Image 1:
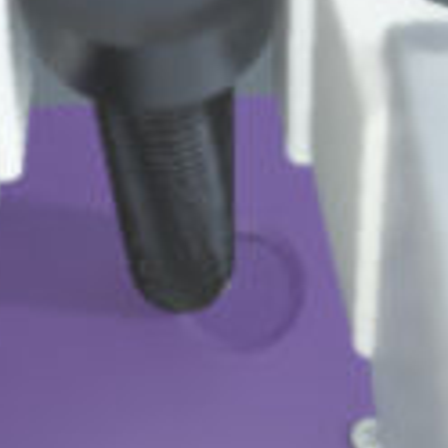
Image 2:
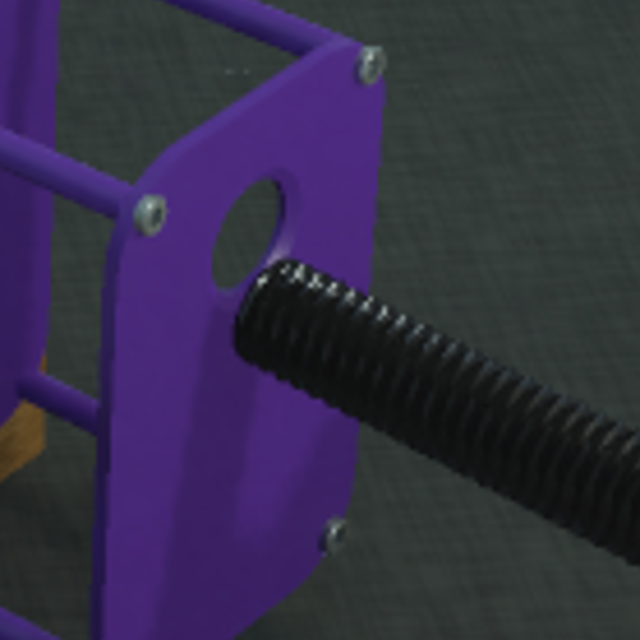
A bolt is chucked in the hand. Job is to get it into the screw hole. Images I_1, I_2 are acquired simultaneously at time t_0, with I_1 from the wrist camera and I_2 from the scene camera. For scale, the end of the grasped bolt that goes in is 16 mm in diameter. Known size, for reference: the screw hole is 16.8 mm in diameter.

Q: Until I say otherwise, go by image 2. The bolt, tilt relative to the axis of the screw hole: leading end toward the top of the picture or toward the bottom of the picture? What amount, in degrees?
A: up, 2°

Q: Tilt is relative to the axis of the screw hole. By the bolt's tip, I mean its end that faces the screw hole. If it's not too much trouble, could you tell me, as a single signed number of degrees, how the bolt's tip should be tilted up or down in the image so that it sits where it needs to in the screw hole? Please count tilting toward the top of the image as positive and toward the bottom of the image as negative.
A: -2°

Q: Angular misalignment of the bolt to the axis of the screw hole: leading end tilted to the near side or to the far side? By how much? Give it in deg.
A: near side, 1°

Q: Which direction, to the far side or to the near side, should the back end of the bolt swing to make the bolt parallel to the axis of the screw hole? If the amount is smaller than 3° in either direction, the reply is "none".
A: none

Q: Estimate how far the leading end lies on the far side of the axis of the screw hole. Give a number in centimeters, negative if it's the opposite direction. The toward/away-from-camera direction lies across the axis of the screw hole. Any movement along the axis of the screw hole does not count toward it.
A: 0.3

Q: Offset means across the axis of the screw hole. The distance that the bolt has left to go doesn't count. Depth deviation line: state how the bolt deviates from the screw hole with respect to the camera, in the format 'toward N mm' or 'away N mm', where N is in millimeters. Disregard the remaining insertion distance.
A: away 3 mm

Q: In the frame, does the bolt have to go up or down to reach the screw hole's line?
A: It has to go up in the frame.

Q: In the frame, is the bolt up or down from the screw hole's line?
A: It's down from the line in the frame.
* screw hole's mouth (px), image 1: (237, 283)
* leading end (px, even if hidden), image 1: (182, 263)
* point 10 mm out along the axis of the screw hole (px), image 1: (240, 262)
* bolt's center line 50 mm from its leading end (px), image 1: (166, 121)
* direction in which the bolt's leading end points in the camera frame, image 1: [0.01, 0.56, 0.83]
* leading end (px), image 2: (265, 307)
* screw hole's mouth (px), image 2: (255, 239)
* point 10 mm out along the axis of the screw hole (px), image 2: (318, 267)
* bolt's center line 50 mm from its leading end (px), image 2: (589, 474)
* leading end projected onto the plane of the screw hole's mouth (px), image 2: (242, 297)
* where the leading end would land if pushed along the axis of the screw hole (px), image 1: (182, 271)
